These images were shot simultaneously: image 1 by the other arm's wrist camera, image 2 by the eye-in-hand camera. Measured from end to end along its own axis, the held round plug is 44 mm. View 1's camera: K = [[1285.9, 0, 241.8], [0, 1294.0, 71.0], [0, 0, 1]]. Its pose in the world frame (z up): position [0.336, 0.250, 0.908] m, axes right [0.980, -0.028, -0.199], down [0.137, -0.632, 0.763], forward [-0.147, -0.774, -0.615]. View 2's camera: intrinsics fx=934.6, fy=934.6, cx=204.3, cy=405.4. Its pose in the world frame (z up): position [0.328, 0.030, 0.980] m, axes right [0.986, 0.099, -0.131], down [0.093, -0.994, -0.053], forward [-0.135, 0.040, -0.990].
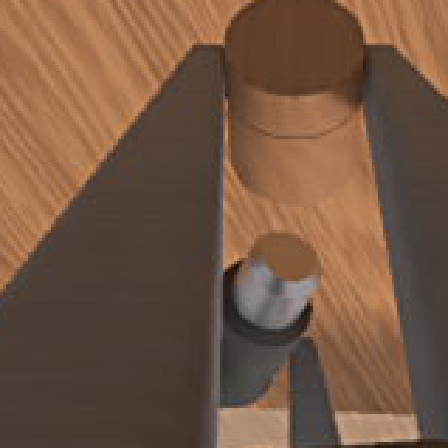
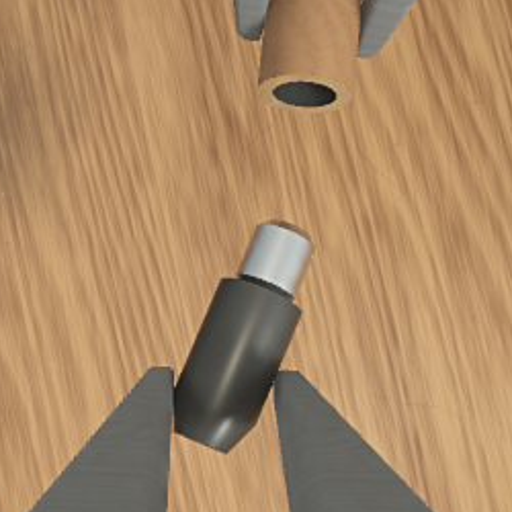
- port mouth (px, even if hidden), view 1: [293, 151]
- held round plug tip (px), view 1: [289, 258]
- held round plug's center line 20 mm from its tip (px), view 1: [254, 318]
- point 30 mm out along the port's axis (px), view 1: [292, 263]
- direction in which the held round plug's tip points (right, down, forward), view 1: [0.27, -0.62, -0.74]
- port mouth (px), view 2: [304, 94]
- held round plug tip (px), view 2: [289, 230]
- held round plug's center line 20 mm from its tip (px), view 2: [249, 325]
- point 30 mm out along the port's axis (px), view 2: [289, 246]
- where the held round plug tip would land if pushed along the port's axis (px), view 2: [302, 92]
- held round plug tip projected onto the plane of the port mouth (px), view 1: [289, 156]
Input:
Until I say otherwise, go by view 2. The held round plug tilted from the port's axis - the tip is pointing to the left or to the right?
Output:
right
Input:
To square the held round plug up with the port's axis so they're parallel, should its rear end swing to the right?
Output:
yes
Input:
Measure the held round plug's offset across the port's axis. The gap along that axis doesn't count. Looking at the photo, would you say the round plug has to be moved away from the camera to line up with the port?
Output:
Yes
